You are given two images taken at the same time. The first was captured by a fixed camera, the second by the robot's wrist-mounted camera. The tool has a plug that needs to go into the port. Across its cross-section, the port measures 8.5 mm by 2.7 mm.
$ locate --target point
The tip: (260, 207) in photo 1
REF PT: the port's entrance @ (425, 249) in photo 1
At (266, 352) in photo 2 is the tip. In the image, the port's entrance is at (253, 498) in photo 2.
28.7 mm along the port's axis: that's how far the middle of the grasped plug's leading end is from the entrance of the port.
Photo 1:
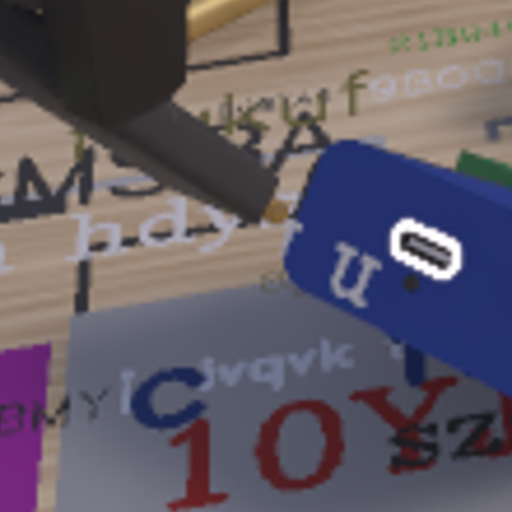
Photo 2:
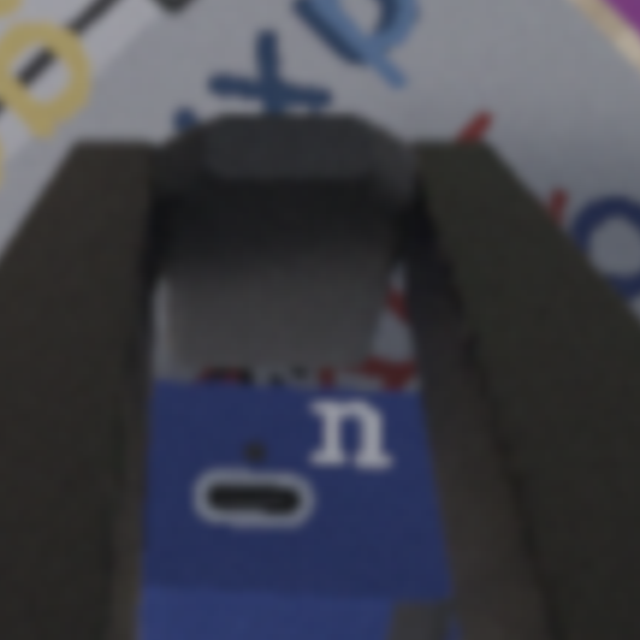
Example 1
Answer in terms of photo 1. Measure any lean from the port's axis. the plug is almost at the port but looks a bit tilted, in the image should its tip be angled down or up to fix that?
its tip should be angled up.
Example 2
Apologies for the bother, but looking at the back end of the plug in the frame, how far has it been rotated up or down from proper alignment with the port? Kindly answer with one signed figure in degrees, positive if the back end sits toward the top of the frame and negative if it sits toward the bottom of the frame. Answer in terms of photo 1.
+13°
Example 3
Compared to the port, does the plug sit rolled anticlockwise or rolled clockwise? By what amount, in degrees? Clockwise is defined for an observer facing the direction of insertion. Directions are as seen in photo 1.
anticlockwise, 3 degrees
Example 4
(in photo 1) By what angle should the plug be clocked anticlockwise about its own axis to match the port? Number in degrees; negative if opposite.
-3
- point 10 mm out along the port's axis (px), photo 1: (373, 236)
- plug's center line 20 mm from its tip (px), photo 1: (146, 131)
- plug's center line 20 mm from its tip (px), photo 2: (274, 283)
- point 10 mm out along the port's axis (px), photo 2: (254, 451)
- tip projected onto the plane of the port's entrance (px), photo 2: (260, 499)
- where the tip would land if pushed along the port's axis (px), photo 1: (421, 247)
